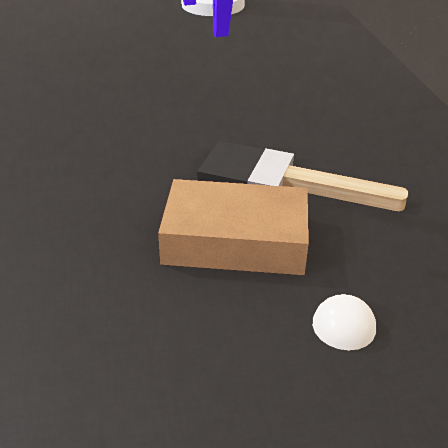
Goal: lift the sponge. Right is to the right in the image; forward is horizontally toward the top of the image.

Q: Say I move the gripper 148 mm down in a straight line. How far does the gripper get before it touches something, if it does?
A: About 119 mm
